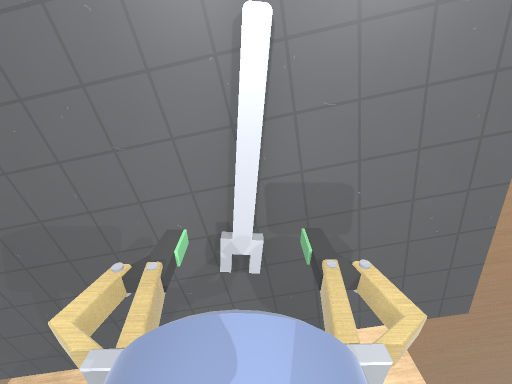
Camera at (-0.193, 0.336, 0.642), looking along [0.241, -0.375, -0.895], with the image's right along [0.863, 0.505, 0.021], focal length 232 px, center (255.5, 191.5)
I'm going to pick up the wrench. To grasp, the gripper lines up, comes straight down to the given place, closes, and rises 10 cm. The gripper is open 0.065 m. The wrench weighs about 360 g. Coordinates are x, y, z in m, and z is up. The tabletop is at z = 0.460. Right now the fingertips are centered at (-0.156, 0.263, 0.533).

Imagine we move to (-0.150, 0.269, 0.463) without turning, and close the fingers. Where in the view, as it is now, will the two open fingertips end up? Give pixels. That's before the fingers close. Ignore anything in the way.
(217, 182) and (294, 181)

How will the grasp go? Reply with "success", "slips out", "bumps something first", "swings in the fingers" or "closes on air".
success
